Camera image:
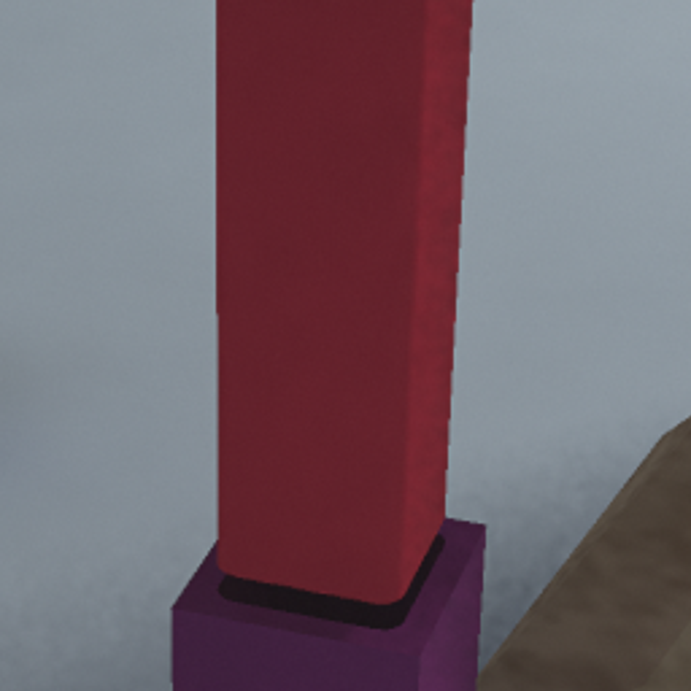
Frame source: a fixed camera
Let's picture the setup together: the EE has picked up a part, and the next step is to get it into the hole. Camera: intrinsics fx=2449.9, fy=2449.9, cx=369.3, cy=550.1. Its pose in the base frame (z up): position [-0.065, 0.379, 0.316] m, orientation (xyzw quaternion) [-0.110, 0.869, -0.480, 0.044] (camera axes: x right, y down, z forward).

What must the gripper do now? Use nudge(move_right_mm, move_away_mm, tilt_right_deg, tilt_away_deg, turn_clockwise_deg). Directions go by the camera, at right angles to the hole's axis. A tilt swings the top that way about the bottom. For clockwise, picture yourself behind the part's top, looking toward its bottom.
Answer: nudge(0.1, 0.0, 0, 0, 0)
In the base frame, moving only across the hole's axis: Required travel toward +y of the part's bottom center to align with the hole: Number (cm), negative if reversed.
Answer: 0.00
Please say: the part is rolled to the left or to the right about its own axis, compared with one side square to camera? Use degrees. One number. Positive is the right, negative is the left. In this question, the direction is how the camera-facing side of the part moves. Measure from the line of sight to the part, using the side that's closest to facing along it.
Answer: -16.8
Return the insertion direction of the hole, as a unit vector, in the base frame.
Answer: [0.00, 0.00, -1.00]
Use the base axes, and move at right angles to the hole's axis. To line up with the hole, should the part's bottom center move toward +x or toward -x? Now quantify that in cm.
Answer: 0.01 cm -x
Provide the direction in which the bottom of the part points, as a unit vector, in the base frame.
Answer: [0.00, 0.00, -1.00]
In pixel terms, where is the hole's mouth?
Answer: (333, 565)
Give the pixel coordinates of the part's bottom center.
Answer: (333, 544)
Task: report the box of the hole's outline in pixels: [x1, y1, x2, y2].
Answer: [211, 501, 450, 633]
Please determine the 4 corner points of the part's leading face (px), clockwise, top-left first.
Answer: (277, 485), (442, 515), (393, 607), (218, 573)
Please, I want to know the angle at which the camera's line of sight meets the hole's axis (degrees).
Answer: 57.3
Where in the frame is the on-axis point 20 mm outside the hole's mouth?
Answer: (336, 417)
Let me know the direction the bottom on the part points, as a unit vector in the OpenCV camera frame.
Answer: [-0.03, 0.84, 0.54]
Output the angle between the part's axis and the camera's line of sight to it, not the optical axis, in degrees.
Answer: 57.6
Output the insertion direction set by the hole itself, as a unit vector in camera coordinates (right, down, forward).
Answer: [-0.03, 0.84, 0.54]
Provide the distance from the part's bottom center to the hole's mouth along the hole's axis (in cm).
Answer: 0.29
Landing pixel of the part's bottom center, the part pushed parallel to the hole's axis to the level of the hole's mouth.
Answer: (332, 565)
